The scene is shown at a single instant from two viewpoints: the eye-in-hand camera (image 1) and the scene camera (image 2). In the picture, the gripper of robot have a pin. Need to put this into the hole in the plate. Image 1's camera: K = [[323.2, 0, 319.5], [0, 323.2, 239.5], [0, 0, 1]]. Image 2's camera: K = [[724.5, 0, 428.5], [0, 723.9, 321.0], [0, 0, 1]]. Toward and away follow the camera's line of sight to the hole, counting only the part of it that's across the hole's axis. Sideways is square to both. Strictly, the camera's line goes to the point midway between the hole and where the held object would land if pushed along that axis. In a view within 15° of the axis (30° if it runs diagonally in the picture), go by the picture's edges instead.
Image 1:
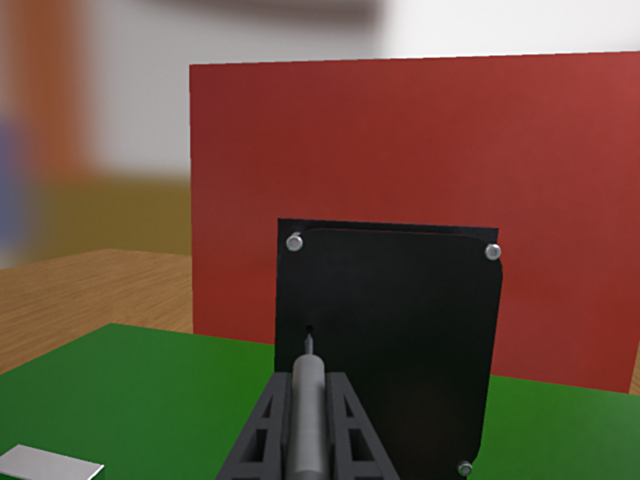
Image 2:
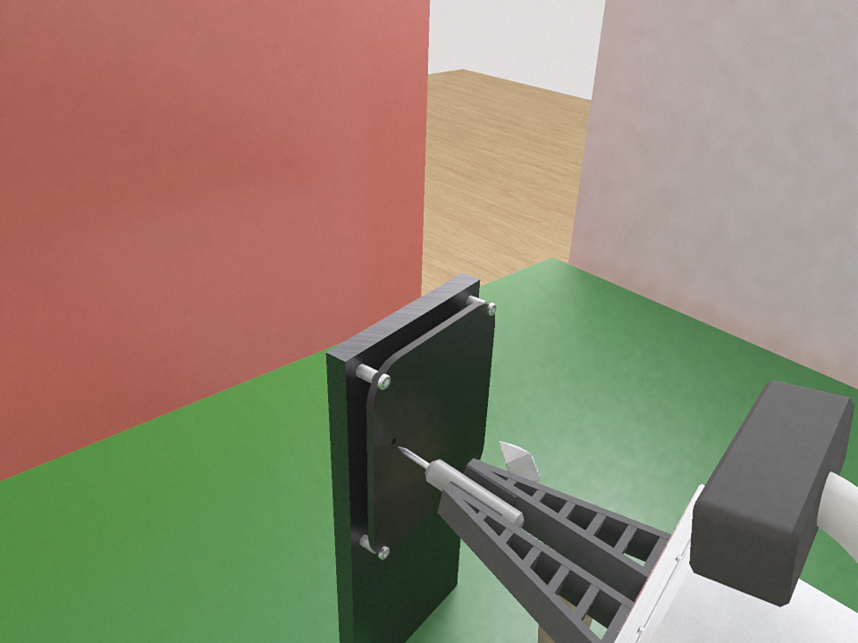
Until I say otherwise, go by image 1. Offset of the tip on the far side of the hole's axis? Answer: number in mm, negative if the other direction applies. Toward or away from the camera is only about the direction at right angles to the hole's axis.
1

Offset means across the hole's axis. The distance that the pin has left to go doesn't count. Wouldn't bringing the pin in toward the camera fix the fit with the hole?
Yes

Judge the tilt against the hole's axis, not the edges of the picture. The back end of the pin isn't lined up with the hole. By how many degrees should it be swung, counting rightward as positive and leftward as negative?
-3°

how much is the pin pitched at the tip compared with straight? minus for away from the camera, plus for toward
+9°

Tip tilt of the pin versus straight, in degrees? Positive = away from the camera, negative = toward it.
-9°

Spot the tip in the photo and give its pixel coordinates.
[309, 334]

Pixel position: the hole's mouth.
[309, 328]

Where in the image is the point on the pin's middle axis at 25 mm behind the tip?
[308, 384]

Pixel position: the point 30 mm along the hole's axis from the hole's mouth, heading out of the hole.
[305, 373]

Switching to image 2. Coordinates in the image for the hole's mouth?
[393, 441]

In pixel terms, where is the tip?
[397, 446]

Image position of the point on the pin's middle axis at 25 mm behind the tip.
[449, 481]

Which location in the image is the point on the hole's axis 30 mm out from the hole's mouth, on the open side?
[456, 475]

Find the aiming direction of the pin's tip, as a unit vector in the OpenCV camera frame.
[-0.80, -0.45, 0.39]

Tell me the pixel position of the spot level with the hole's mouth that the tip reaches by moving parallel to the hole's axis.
[393, 444]

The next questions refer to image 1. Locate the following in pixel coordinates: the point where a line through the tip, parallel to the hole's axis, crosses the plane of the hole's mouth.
[309, 332]

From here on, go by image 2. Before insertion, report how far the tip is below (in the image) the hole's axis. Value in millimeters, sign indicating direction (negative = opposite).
1

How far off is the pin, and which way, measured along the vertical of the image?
1 mm toward the bottom
